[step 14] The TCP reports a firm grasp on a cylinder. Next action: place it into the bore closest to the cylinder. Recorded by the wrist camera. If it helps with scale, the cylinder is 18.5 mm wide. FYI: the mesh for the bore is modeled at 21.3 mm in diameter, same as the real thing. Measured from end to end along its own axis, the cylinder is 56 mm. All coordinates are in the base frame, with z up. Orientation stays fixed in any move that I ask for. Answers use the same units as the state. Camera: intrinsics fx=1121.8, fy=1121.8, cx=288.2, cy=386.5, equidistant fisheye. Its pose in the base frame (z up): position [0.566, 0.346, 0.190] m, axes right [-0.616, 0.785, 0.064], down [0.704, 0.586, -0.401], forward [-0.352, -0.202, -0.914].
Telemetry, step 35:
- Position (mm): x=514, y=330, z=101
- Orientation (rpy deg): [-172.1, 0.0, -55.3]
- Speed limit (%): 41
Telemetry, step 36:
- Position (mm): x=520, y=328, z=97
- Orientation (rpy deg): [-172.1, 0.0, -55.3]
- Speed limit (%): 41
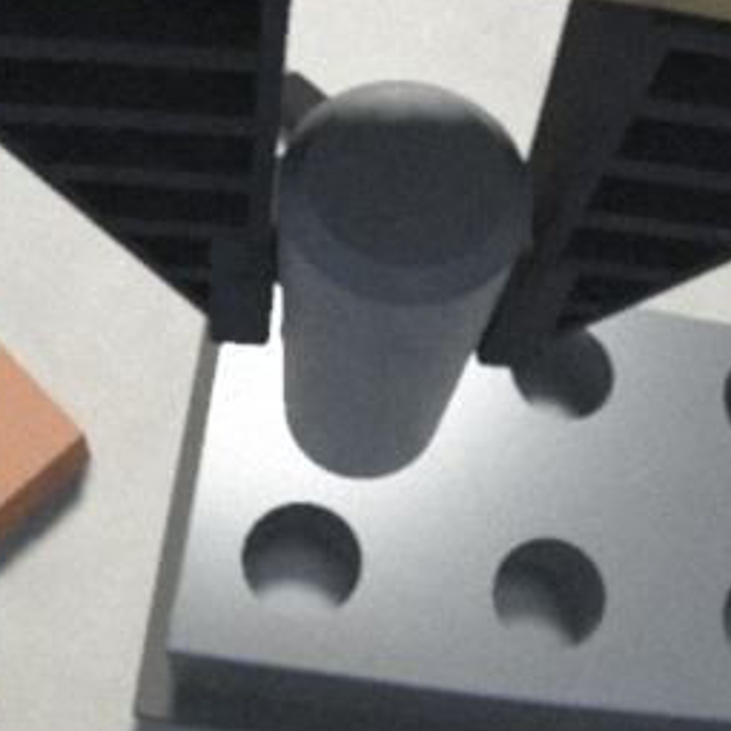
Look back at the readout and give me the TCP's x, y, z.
x=520, y=328, z=97
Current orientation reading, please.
[-172.1, 0.0, -55.3]
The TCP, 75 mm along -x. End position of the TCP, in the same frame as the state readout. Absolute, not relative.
x=445, y=328, z=97
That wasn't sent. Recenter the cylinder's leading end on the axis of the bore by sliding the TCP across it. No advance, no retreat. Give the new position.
x=521, y=327, z=97
